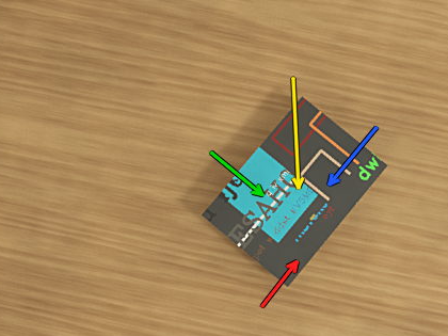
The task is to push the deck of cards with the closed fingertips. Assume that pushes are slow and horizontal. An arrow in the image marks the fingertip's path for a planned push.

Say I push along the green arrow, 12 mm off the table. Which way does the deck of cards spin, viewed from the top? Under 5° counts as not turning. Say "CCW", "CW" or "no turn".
CCW
